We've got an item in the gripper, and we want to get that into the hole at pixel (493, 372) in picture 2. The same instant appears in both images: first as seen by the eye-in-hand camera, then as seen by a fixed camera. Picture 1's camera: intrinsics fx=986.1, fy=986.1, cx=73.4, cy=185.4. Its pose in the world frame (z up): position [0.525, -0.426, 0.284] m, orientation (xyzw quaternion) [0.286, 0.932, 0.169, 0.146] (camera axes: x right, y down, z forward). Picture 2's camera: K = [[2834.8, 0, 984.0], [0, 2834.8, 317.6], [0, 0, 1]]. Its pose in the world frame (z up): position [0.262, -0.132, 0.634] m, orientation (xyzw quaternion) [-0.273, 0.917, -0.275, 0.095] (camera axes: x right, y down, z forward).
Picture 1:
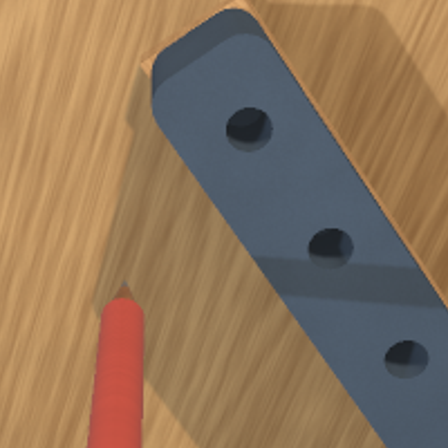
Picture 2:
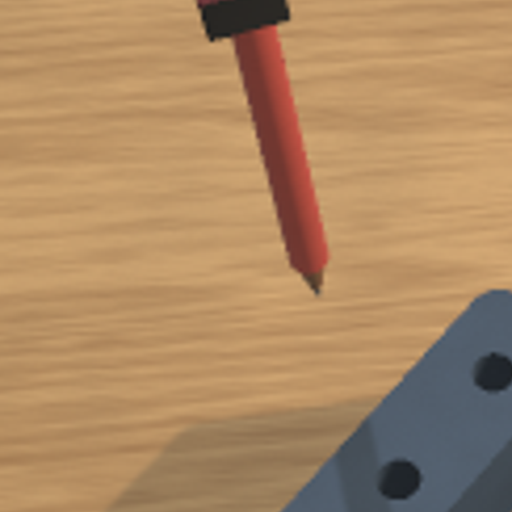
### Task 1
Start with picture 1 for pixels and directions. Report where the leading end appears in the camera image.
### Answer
(124, 283)
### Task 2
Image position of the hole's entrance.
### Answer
(249, 129)
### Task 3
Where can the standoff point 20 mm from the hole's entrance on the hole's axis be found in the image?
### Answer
(258, 157)
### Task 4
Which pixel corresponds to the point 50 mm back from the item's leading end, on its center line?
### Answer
(117, 401)
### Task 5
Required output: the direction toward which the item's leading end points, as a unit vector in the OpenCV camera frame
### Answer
[0.08, -0.33, 0.94]
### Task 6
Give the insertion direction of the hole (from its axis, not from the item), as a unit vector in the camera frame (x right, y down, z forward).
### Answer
[0.07, -0.33, 0.94]
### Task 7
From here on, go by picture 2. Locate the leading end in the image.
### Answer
(318, 295)
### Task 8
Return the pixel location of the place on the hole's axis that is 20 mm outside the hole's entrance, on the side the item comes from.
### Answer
(487, 330)
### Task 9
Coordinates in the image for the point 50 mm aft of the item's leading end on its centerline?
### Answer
(290, 180)
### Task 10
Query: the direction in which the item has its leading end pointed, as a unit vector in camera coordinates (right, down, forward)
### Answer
[-0.08, 0.50, 0.86]
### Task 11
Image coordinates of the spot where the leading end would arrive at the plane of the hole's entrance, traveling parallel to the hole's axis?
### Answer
(323, 316)
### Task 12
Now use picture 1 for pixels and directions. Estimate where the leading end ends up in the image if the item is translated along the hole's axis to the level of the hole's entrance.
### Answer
(125, 264)
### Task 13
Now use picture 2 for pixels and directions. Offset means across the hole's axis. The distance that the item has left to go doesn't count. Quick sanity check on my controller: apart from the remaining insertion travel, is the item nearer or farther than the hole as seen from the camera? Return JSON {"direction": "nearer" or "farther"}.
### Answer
{"direction": "farther"}
